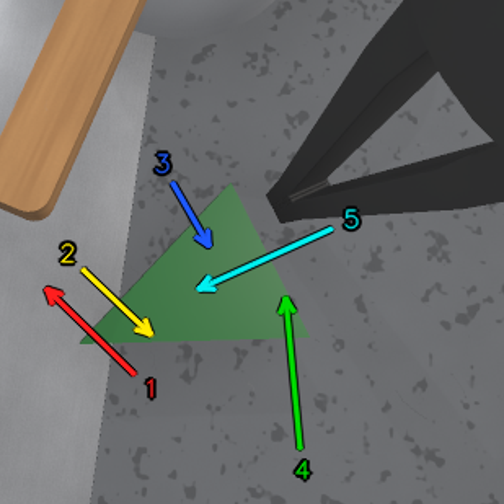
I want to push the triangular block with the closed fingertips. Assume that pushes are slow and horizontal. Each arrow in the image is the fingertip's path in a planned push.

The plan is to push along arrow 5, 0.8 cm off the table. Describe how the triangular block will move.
It slides along with almost no turn.
